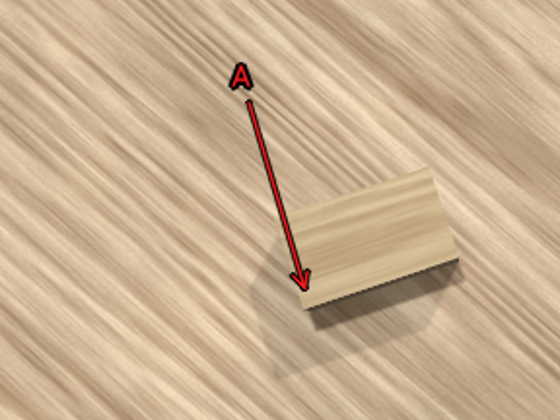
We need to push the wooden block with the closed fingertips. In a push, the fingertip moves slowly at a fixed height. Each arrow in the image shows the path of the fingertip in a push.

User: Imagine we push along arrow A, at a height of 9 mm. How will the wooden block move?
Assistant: It slides, and turns counterclockwise by about 45° (seen from above).
